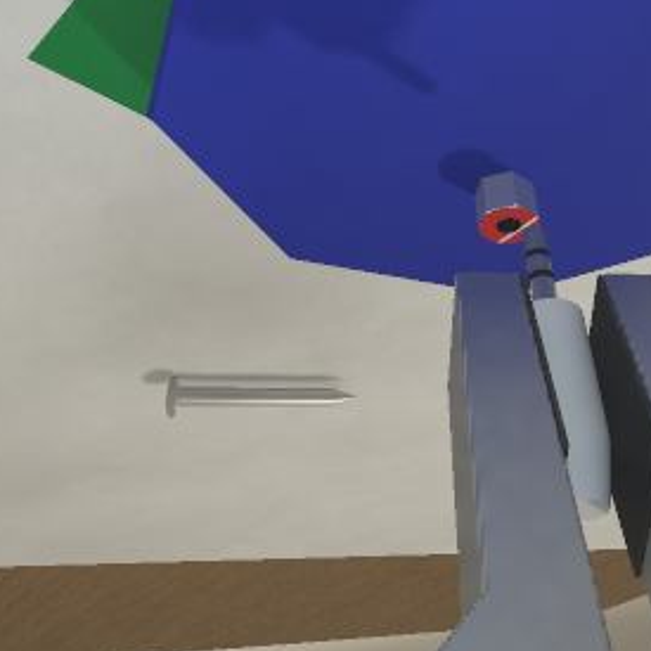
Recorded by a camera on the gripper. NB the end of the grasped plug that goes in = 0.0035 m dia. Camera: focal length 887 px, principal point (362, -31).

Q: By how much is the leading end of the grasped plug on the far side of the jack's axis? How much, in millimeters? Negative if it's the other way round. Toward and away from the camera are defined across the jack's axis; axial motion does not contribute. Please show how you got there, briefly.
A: Leading end at (532, 230), jack at (508, 225)
Gap along the axis ≈ 8.9 mm
Pushed straight in, it lands at (523, 182)
Its miss has a component of 41.2 px nearer to the camera
Scale that way ≈ 3.81 px/mm
Offset = 41.2 / 3.81 = 10.8 mm
=> -10.8

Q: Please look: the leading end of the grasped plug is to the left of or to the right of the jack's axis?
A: right

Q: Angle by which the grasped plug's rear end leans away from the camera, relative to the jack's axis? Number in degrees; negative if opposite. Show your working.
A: Leading end at (532, 230)
30 mm back along its center line: (570, 438)
If it were straight, that would be at (570, 438)
The difference has a component of 0.0 px nearer to the camera
At about 3.66 px/mm, that's 0.0 / 3.66 = 0.0 mm
Its rear end leans asin(0.0 / 30) = 0° that way
=> 0
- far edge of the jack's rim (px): (510, 232)
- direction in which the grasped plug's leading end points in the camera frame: [0.00, -0.62, 0.78]
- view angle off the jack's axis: 55 degrees
